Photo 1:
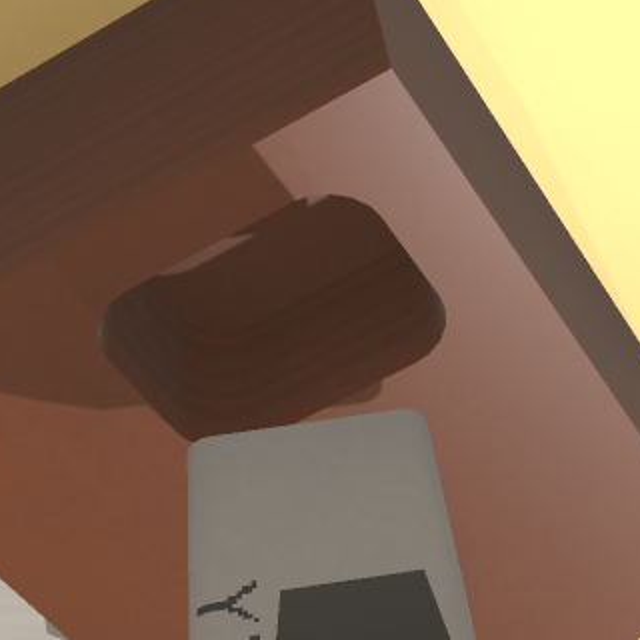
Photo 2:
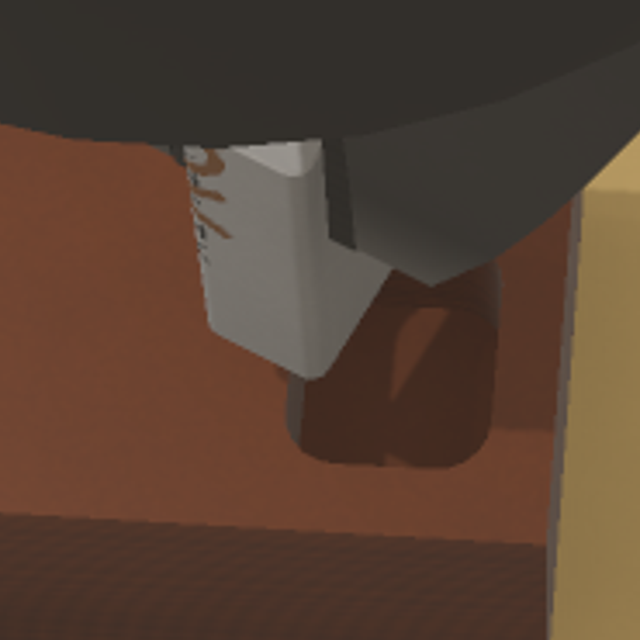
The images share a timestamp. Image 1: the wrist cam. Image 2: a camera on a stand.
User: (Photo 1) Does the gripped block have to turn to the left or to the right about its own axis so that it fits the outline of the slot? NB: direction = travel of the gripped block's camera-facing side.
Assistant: Left
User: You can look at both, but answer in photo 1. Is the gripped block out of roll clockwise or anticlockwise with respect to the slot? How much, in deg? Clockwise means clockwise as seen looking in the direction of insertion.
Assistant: 25° clockwise
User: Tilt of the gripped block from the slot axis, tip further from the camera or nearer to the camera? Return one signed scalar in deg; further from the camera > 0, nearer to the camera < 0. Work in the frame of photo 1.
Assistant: +2
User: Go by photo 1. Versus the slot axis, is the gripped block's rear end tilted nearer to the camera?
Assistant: Yes
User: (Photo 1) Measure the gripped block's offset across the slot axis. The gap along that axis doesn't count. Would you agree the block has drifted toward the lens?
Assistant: No
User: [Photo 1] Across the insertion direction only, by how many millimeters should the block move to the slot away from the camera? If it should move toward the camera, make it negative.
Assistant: -6 mm
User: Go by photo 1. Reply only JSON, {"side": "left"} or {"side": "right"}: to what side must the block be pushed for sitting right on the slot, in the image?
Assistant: {"side": "left"}
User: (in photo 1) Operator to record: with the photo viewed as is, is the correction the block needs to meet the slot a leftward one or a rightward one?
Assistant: Leftward
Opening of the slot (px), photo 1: x=273, y=328
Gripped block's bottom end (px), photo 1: x=313, y=481
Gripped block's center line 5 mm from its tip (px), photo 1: x=320, y=542
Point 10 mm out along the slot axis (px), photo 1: x=283, y=441
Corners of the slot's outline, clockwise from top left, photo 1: x=71, y=320, x=348, y=171, x=469, y=336, x=208, y=466
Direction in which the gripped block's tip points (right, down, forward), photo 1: [-0.08, -0.46, 0.88]
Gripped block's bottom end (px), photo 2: x=308, y=280
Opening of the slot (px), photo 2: x=394, y=348
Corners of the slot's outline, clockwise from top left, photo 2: x=304, y=227, x=506, y=238, x=487, y=472, x=279, y=460
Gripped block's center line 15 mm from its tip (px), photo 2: x=300, y=184
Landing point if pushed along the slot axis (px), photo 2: x=314, y=326
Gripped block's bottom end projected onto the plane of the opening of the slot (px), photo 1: x=304, y=398
